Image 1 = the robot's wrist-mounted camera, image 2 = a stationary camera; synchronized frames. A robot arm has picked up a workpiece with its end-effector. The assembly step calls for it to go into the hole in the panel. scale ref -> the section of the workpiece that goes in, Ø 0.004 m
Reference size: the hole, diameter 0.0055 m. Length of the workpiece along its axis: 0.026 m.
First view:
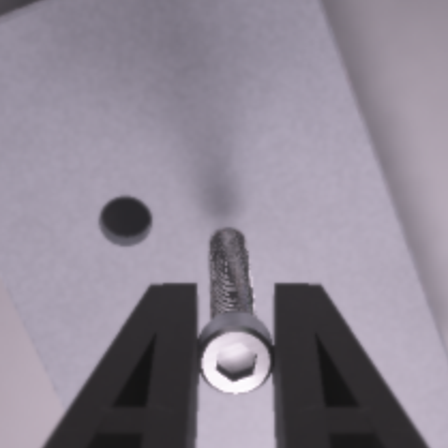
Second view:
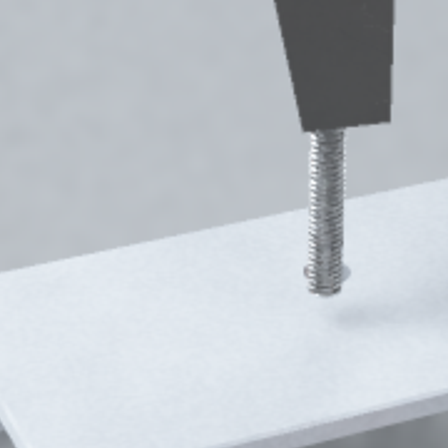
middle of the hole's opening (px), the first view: [125, 221]
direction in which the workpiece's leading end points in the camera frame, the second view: [-0.01, 0.87, 0.49]
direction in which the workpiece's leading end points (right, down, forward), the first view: [-0.03, -0.32, 0.95]
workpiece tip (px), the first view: [227, 244]
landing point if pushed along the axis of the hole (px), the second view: [323, 321]
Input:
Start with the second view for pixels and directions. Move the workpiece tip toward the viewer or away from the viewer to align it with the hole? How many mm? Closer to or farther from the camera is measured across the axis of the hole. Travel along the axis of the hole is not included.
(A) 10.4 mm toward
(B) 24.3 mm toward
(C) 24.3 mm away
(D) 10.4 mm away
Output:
D
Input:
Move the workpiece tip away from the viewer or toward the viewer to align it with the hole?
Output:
away
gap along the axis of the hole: 4.2 mm
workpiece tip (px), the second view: [324, 289]
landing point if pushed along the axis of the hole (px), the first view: [226, 230]
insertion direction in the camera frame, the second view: [-0.02, 0.86, 0.50]
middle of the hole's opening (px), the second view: [327, 272]
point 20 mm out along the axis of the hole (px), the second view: [331, 118]
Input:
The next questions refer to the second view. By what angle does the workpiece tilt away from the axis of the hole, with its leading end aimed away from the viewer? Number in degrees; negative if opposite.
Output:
-1
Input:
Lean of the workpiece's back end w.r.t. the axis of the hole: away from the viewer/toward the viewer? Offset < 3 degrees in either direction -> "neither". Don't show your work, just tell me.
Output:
neither
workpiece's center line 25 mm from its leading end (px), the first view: [235, 355]
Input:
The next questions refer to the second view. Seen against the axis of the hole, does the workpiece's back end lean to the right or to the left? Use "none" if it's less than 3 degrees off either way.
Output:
none
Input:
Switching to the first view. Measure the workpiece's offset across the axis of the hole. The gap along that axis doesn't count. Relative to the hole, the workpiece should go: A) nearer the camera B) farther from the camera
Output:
A
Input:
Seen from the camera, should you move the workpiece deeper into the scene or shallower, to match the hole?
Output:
Shallower
